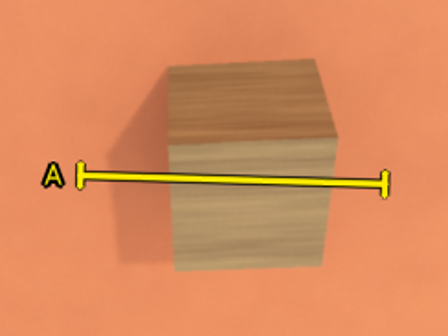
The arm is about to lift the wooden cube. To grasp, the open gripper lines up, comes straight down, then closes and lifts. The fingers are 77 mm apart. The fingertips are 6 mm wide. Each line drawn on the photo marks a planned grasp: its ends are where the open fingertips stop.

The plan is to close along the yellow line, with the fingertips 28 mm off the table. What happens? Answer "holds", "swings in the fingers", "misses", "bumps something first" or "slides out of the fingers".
holds
